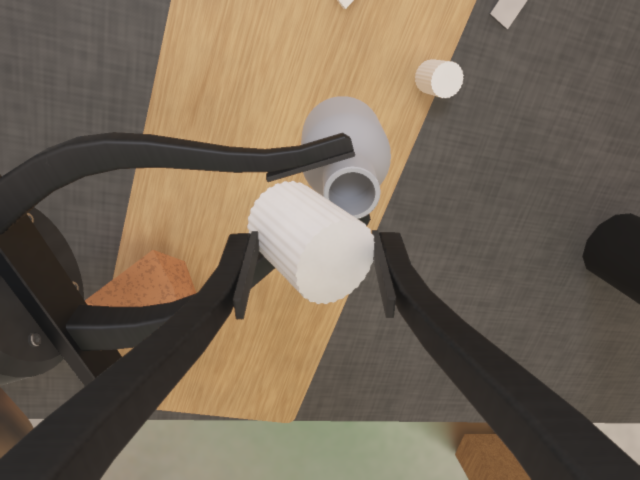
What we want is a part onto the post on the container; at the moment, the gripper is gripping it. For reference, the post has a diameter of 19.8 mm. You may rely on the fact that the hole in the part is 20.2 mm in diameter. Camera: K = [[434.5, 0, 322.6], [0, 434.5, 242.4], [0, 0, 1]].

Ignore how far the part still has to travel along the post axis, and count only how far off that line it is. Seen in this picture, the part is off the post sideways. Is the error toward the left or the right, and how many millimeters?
Toward the left, 22.3 mm
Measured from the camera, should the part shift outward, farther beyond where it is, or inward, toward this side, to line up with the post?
Inward
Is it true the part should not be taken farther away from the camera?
Yes
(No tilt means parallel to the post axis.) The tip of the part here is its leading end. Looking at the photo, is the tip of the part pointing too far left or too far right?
It's pointing too far left.
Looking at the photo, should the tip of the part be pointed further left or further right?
It should be pointed further right.
